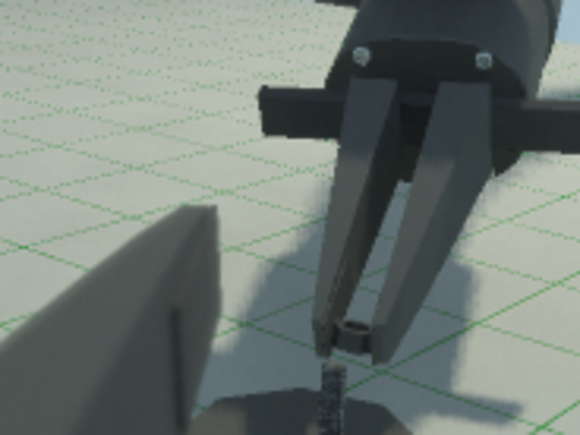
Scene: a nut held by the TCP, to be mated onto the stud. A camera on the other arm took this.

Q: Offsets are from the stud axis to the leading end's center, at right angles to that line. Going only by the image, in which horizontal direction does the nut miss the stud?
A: Rightward
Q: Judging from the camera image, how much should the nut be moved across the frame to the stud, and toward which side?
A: 3.9 mm toward the left
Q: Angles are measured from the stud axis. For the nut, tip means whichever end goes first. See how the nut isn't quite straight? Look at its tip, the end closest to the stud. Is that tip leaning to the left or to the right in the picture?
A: Left
